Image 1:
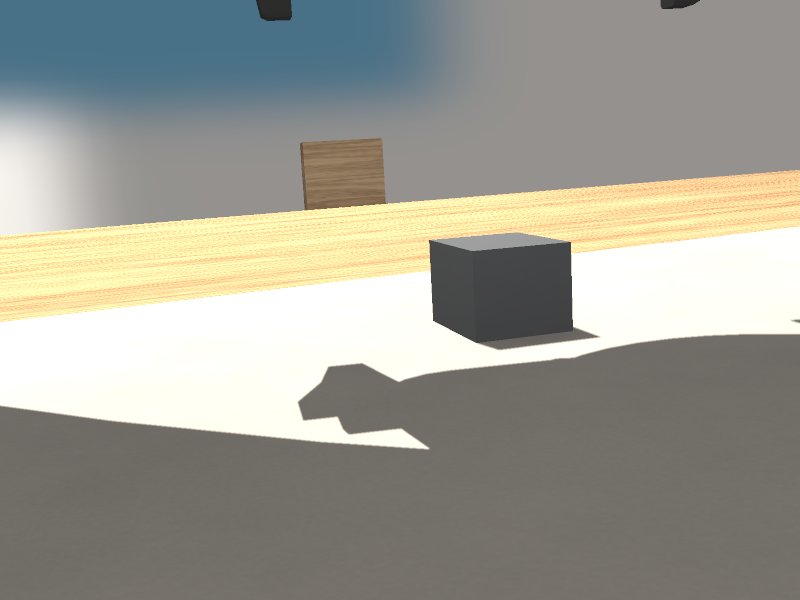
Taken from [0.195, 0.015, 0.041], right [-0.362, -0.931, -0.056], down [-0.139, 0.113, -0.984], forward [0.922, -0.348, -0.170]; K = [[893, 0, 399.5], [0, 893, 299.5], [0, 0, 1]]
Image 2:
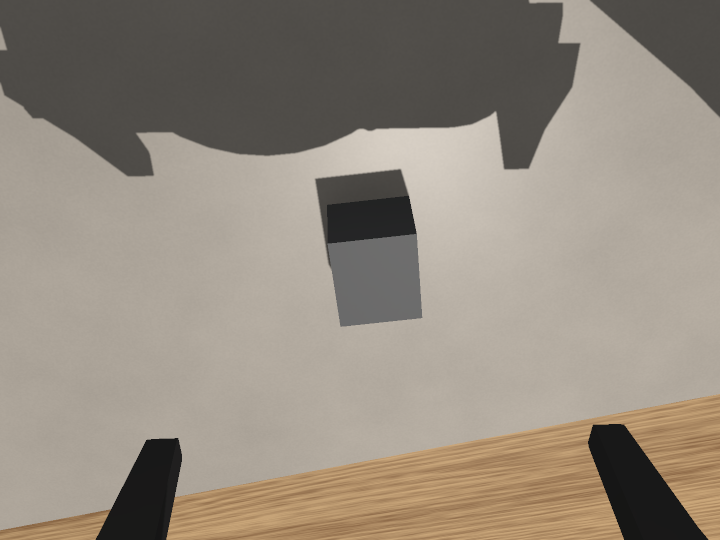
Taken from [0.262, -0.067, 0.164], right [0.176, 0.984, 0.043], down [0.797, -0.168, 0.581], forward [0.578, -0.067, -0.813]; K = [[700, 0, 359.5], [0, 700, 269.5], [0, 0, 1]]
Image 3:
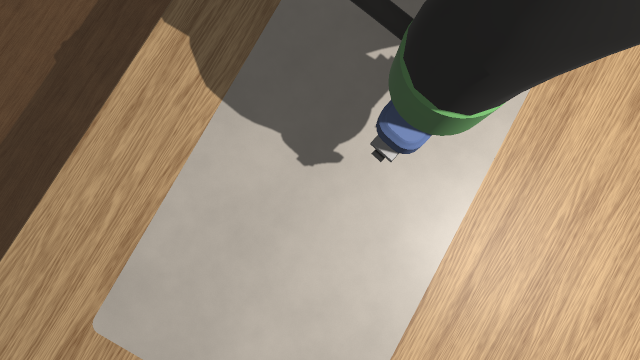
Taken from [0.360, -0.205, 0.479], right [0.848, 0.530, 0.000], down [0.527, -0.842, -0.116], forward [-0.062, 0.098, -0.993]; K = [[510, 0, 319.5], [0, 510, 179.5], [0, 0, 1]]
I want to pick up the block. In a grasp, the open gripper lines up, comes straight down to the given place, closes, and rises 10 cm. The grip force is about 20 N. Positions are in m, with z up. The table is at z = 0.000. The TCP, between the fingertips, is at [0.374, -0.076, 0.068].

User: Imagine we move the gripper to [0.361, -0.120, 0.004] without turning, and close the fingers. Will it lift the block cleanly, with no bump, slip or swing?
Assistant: No.

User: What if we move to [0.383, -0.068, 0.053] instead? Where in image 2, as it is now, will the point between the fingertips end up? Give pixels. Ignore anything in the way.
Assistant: [424, 409]

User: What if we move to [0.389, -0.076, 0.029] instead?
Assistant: [384, 360]
